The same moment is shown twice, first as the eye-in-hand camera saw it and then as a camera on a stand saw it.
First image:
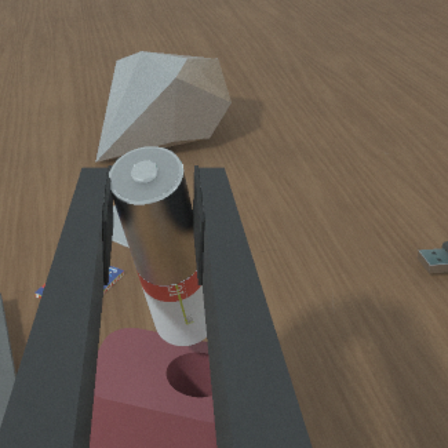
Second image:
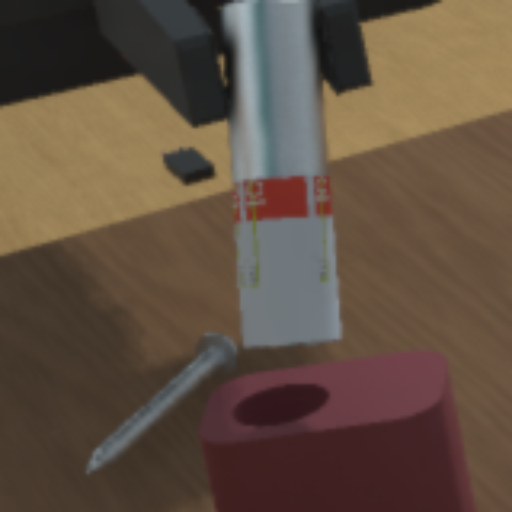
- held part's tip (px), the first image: (185, 318)
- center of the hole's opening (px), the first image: (198, 374)
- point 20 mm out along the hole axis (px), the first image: (199, 317)
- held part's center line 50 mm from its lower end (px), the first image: (156, 212)
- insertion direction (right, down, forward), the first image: [0.00, 0.93, 0.37]
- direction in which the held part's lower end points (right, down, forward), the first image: [0.18, 0.72, 0.67]
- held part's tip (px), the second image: (292, 345)
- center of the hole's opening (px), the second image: (280, 404)
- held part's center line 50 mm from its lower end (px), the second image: (274, 82)
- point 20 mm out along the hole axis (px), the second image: (260, 309)
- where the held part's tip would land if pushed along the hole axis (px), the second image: (306, 413)
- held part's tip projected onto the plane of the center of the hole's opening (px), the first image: (184, 357)
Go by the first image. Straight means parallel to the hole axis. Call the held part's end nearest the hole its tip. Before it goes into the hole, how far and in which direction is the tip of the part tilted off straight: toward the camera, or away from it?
22° away from the camera
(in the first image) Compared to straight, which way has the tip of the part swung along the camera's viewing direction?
Away from the camera
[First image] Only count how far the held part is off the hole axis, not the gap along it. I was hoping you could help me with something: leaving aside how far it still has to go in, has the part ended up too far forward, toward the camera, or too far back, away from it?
back
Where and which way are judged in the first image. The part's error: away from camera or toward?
Away from the camera.
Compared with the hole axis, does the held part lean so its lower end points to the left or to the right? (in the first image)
right
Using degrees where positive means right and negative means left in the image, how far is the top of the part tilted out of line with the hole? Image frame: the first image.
-9°
